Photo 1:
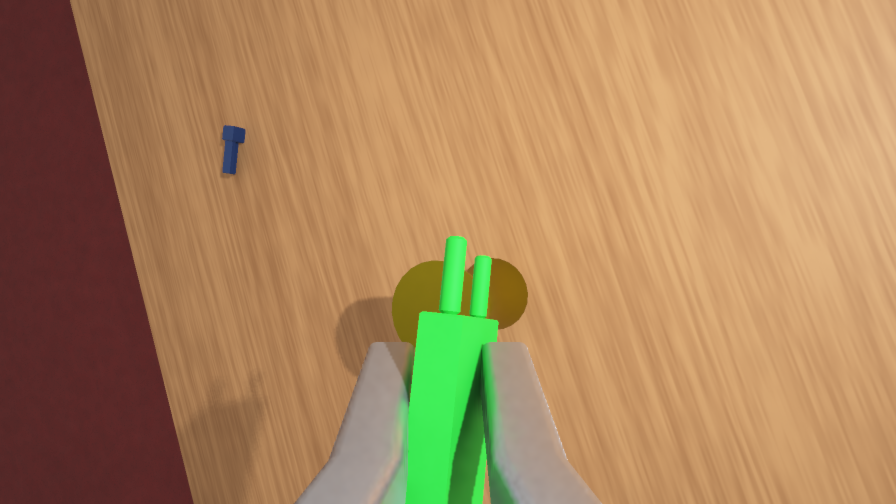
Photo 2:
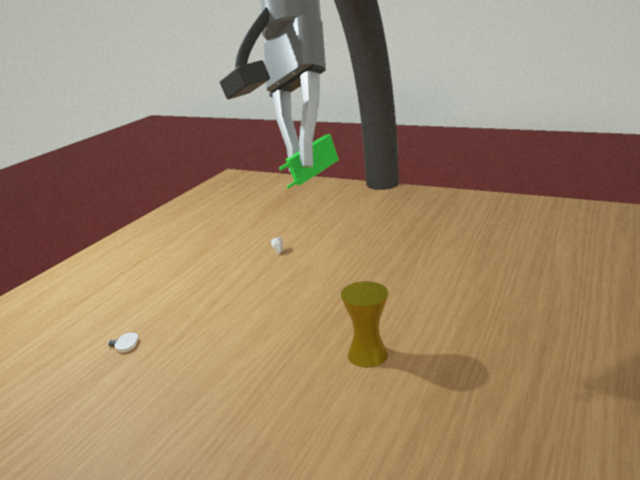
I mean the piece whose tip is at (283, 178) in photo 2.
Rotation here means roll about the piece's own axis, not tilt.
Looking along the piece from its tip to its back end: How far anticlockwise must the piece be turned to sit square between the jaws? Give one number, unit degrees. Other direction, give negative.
16
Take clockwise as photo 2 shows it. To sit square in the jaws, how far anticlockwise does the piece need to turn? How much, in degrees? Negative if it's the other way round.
16
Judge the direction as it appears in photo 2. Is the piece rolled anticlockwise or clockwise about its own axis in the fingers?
clockwise
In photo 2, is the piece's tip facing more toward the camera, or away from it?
toward
